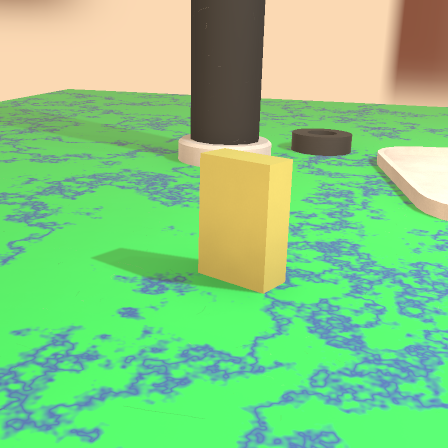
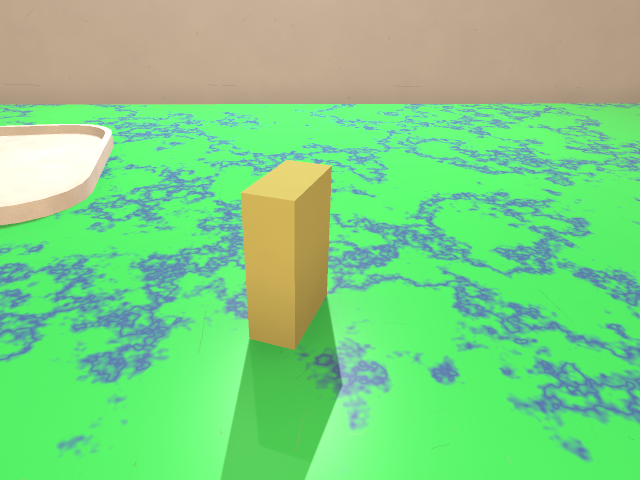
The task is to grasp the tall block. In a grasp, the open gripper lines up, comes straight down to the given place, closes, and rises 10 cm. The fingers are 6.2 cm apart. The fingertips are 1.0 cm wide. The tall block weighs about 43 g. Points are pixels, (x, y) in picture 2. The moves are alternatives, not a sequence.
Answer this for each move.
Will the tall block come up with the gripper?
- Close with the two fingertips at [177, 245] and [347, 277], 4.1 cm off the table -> No
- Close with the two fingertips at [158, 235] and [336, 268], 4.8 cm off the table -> No
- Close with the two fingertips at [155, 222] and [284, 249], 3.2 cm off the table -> No
